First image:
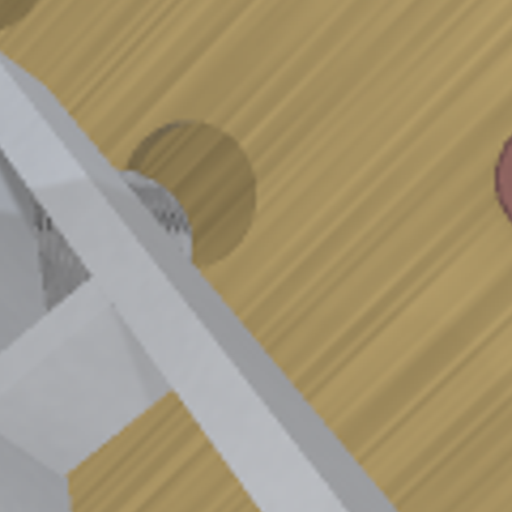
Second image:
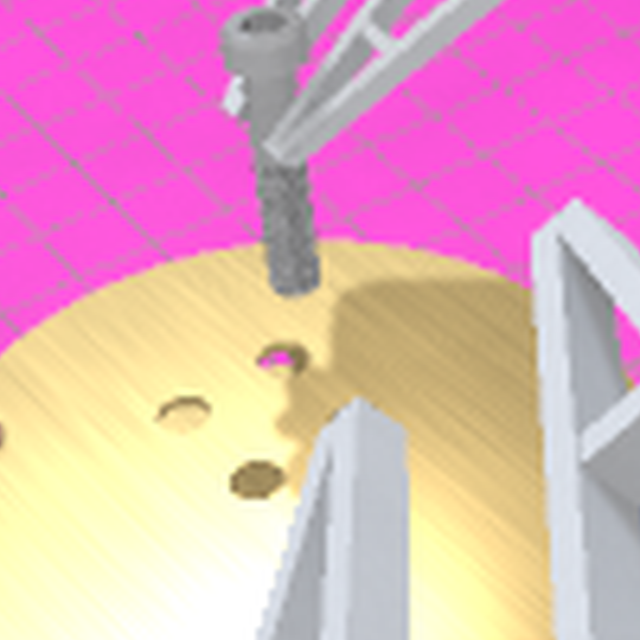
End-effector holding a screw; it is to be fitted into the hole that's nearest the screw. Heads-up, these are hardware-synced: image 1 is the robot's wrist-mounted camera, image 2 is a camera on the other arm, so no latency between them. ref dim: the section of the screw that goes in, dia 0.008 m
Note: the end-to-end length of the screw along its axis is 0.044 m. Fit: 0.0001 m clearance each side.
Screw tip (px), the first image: (122, 247)
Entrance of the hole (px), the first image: (187, 194)
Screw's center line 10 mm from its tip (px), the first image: (53, 242)
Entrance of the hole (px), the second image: (283, 359)
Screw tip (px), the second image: (295, 283)
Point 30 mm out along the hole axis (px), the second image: (264, 205)
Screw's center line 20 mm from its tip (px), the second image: (281, 170)
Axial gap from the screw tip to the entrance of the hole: 13.2 mm
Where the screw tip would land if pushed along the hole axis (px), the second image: (303, 349)
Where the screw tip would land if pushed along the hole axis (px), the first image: (226, 245)
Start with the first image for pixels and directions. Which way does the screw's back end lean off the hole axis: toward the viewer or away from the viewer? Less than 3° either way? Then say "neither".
Toward
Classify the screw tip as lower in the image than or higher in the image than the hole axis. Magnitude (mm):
2.8 mm lower
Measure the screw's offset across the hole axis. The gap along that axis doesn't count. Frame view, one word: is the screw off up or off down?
down
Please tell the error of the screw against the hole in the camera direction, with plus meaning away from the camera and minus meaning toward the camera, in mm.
-2.3 mm
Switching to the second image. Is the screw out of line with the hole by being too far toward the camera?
No
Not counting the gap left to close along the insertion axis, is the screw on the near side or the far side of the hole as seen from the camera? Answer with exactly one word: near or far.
far
